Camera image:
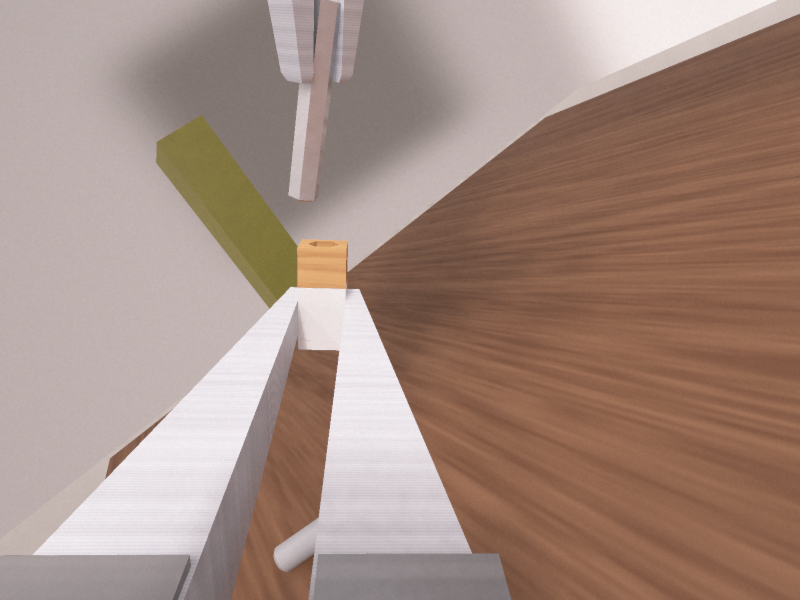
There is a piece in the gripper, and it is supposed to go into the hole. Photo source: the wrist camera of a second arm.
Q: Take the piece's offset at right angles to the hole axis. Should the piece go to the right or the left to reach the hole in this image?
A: The right
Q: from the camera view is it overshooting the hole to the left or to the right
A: to the left
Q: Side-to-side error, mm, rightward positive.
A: -4.5 mm
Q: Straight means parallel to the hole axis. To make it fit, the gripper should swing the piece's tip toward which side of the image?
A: Right
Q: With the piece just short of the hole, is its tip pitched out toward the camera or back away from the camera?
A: Back away from the camera
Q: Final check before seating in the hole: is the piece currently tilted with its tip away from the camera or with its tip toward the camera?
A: It is tilted with its tip 10° away from the camera.
